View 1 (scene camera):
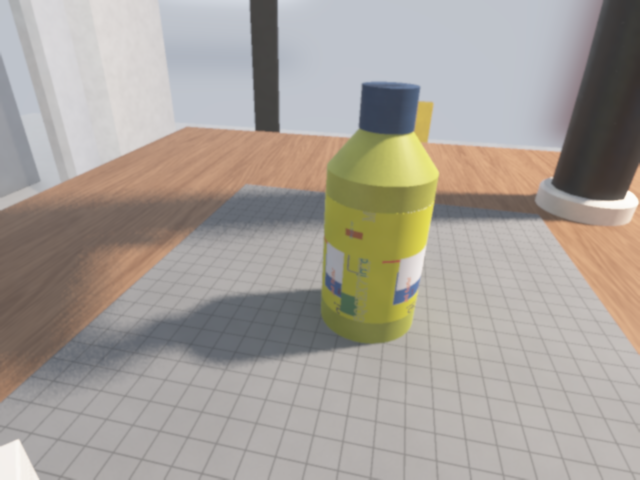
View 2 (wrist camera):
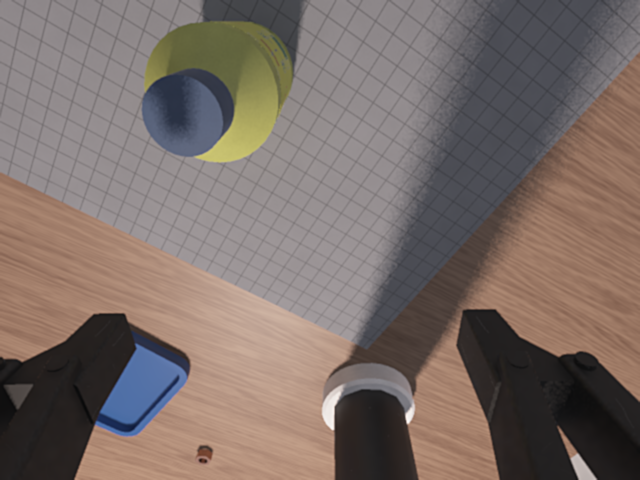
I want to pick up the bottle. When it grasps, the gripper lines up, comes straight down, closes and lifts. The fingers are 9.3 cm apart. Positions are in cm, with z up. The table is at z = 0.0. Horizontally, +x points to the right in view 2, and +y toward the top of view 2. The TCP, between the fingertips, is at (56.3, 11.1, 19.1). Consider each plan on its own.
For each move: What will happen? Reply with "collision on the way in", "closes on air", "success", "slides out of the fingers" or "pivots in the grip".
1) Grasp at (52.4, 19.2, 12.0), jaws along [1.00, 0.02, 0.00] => closes on air
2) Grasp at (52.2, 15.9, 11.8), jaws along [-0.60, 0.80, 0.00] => success
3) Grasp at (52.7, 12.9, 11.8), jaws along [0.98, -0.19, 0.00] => closes on air
